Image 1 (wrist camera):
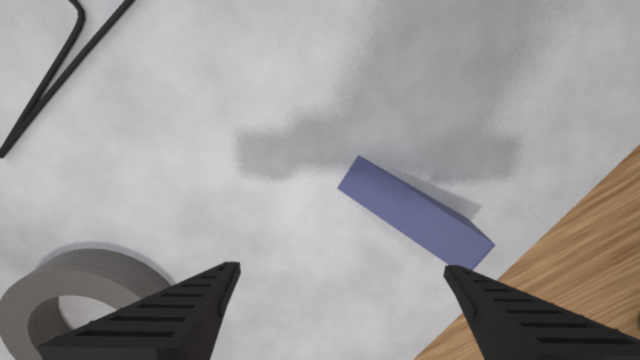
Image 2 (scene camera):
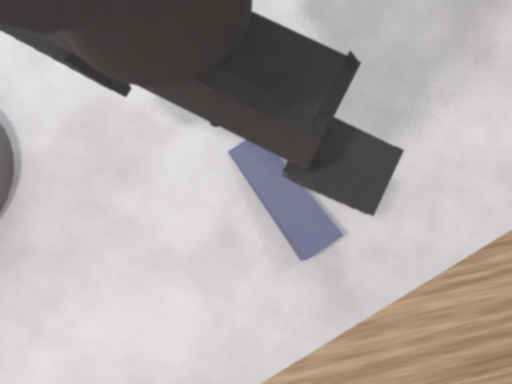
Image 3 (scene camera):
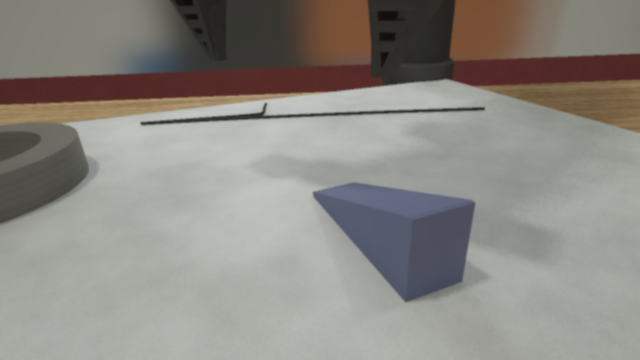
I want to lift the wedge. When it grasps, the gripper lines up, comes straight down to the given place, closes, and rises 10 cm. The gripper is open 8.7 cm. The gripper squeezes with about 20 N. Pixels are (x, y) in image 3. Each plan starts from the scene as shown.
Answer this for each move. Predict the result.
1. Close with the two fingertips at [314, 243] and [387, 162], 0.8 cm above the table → It slips out of the fingers as they lift.
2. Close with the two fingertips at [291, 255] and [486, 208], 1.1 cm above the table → It's held firmly, and lifts cleanly.
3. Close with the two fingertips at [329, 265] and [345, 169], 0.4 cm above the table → It slips out of the fingers as they lift.
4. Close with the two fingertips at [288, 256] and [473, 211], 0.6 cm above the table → It's held firmly, and lifts cleanly.
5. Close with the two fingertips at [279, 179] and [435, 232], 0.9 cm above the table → A finger hits the wedge on the way in.
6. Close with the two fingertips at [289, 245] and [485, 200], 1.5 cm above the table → It's held firmly, and lifts cleanly.
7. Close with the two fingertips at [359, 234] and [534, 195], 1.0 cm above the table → It's held firmly, and lifts cleanly.
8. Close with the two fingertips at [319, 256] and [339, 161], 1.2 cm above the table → It slips out as the fingers close.
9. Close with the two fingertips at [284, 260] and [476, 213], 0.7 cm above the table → It's held firmly, and lifts cleanly.
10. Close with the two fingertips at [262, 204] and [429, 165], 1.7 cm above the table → The fingers miss it, and close on air.
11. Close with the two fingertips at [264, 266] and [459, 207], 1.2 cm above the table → It's held firmly, and lifts cleanly.
